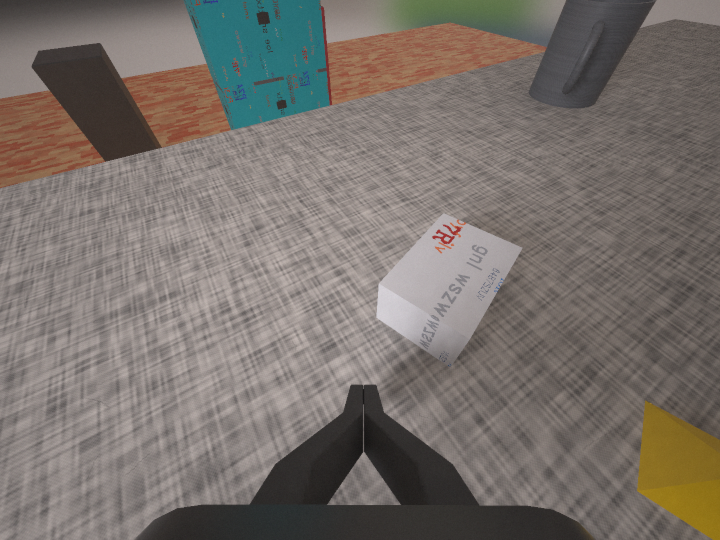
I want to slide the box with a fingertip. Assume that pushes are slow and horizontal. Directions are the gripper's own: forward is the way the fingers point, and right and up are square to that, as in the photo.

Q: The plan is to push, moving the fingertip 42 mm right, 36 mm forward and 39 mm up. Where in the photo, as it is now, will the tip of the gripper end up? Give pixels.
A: (433, 306)

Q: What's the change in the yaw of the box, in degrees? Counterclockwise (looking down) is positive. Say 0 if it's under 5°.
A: 0

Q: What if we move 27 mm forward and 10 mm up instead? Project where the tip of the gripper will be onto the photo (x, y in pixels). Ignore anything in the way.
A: (363, 359)
